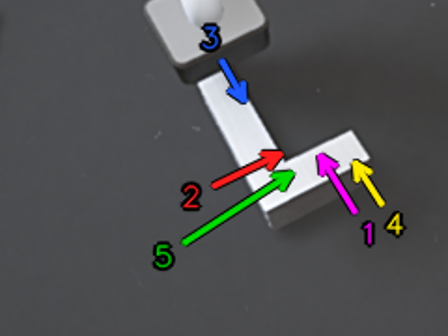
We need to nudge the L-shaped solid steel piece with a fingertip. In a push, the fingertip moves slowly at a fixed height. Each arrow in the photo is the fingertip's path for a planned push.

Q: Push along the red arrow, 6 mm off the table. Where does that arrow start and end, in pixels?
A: From [214, 185] to [279, 154]

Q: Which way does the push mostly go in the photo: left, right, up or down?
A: right

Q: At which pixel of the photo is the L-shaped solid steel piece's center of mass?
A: [271, 151]

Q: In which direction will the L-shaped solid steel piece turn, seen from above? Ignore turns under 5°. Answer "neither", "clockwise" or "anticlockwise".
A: neither
